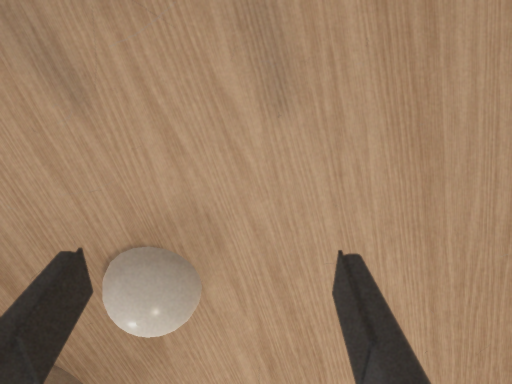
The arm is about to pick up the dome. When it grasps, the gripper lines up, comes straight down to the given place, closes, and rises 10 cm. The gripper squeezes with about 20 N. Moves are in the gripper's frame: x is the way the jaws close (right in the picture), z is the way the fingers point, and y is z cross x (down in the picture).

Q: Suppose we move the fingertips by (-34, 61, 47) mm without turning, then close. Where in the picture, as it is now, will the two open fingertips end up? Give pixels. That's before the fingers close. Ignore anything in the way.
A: (81, 306) and (222, 307)

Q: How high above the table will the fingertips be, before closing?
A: 16 mm

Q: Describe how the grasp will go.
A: It slips out of the fingers as they lift.
